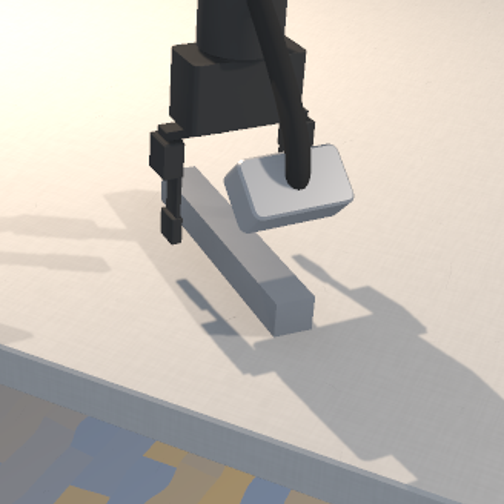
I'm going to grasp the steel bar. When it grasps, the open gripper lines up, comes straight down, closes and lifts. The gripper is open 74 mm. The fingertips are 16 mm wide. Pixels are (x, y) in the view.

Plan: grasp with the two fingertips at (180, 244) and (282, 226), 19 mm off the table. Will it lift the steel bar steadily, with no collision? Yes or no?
Yes
